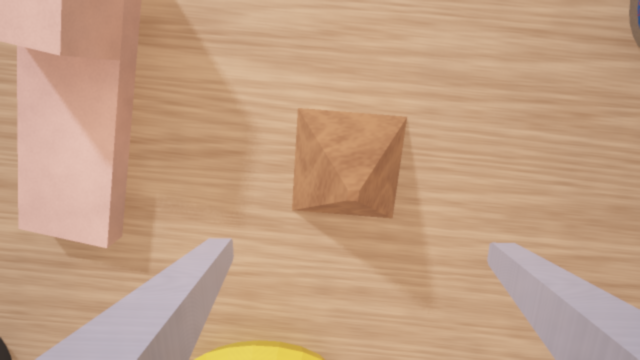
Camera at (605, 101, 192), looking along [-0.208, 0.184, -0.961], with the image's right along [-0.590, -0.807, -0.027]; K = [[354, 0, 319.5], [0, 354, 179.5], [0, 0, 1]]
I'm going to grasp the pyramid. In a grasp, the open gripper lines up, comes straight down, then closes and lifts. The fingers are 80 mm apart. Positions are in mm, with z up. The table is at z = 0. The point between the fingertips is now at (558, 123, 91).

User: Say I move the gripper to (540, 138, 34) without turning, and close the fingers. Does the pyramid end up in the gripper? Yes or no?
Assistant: No
